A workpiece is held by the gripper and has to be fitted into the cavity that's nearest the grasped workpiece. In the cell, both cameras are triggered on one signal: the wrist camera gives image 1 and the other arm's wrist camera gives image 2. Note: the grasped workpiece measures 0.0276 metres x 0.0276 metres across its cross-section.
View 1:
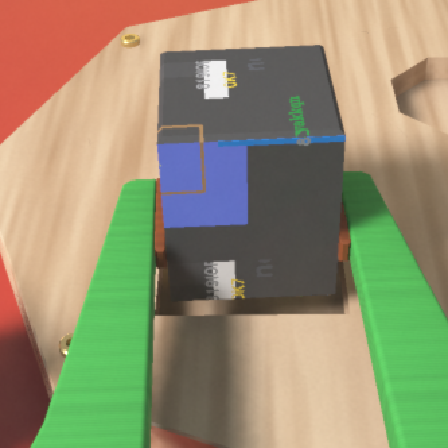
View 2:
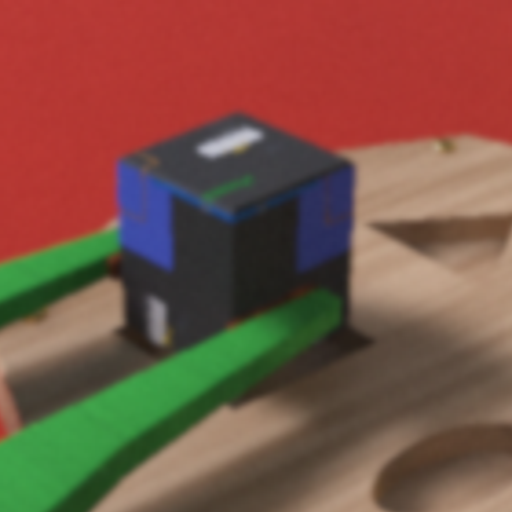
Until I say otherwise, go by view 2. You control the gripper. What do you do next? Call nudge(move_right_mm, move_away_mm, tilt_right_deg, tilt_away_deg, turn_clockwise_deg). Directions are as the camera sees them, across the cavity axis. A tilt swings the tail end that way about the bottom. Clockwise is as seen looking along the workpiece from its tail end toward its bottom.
nudge(1.4, 0.6, 0, 0, 3)
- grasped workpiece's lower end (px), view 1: x=248, y=248
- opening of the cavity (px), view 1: x=250, y=251
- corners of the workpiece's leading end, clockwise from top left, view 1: x=176, y=208, x=312, y=201, x=329, y=294, x=175, y=301
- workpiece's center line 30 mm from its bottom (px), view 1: x=246, y=103
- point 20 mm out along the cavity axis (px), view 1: x=250, y=160
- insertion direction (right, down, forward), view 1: [0.03, 0.77, 0.64]
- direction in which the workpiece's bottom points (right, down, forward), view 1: [0.04, 0.77, 0.64]
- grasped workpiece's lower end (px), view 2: x=236, y=327
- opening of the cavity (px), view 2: x=243, y=335
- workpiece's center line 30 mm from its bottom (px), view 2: x=236, y=172
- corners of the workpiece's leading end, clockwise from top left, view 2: x=129, y=326, x=238, y=274, x=342, y=330, x=233, y=386
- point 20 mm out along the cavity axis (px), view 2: x=244, y=234
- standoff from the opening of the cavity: 1.9 mm
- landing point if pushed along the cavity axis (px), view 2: x=236, y=337
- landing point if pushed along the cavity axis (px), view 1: x=248, y=256
